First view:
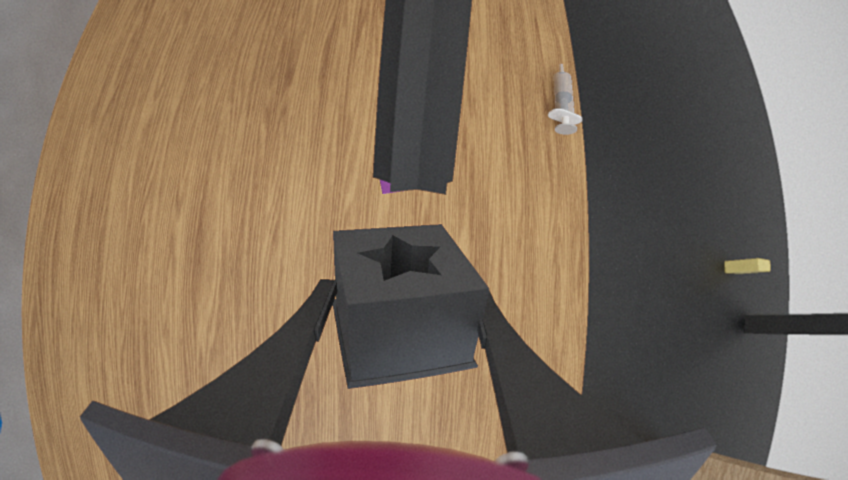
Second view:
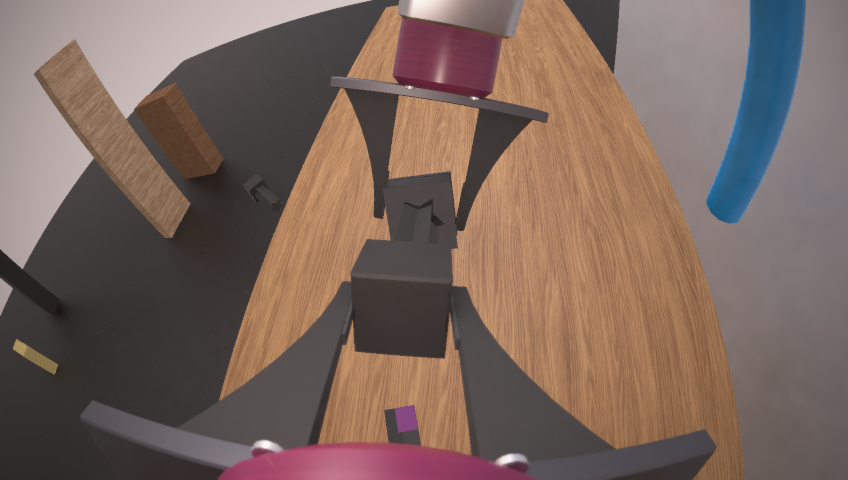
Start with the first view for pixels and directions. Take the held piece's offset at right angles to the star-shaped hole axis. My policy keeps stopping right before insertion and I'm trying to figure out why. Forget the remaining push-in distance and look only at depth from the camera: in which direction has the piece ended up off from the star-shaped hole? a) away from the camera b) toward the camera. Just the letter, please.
b
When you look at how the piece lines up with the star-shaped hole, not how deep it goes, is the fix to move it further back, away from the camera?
Yes
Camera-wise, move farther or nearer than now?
Farther
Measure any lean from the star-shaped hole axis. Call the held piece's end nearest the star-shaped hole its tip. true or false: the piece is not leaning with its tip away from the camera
true
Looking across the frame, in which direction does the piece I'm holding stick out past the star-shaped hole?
To the right.
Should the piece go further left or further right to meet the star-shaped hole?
left
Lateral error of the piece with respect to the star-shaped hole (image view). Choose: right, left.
Right
